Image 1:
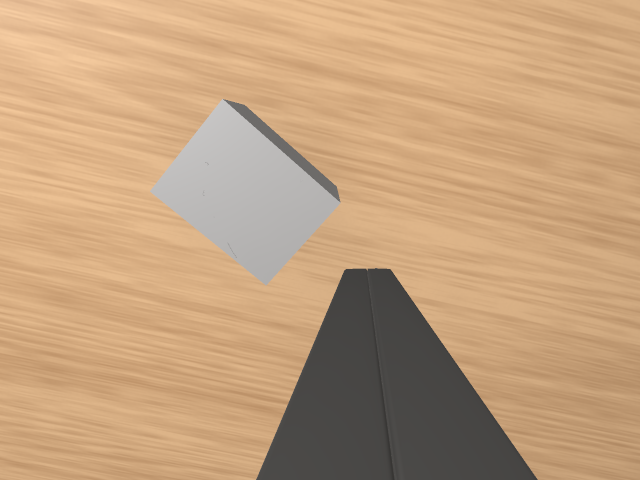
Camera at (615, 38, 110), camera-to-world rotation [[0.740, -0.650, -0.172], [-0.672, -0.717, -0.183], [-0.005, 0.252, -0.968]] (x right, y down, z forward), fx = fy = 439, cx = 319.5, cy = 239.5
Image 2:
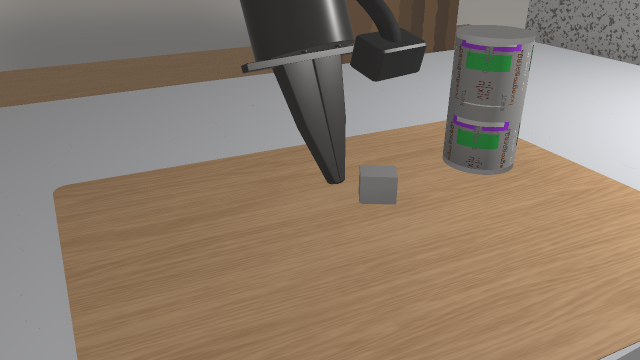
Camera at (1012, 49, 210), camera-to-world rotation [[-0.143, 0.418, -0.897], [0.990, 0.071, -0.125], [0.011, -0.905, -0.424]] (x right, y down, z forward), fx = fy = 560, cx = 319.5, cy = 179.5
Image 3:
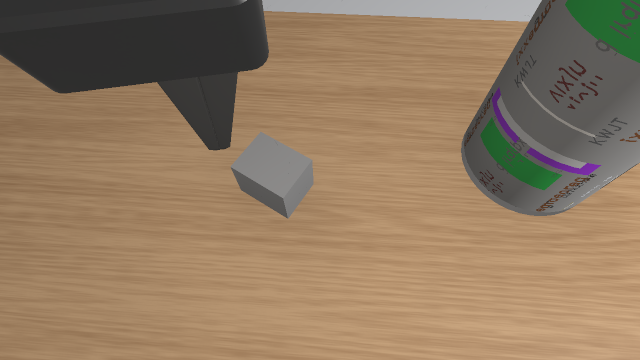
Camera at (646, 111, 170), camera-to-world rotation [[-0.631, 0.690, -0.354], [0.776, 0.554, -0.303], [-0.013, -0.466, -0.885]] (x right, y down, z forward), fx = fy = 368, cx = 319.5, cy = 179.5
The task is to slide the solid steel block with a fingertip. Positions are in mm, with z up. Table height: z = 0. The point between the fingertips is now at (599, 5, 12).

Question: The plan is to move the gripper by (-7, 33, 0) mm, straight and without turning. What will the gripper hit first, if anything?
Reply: The solid steel block
